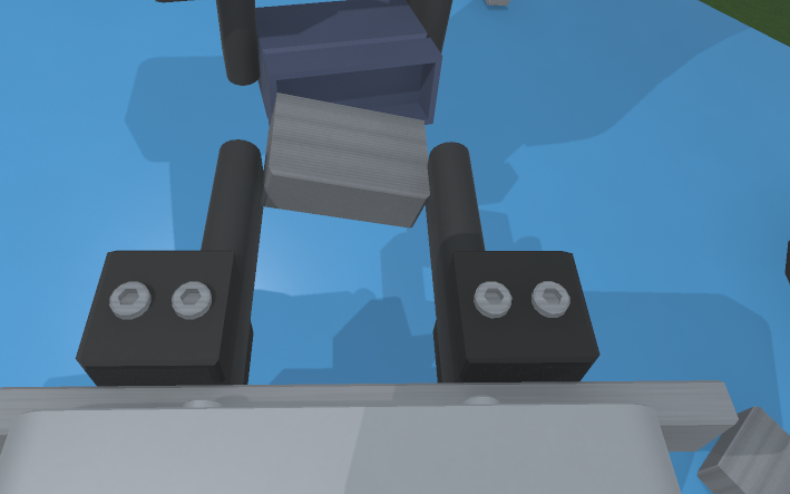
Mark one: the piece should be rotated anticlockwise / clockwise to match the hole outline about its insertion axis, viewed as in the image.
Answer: anticlockwise
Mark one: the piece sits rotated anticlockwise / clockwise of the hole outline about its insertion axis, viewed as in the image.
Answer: clockwise
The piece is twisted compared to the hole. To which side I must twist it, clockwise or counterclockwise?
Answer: Counterclockwise
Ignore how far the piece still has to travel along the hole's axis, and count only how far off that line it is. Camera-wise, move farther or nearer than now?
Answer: Farther
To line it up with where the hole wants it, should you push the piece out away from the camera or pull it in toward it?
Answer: Push out
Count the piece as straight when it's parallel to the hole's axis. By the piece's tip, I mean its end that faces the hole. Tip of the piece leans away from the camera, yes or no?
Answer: No
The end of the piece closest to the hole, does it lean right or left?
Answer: It leans right.
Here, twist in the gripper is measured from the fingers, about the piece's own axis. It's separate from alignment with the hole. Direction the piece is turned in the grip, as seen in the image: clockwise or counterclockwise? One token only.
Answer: clockwise
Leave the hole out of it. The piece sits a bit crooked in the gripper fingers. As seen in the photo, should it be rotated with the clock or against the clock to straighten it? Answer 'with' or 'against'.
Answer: against
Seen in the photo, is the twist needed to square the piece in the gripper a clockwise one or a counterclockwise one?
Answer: It's a counterclockwise twist.
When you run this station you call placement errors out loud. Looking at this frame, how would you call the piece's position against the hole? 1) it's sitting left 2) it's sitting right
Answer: 1
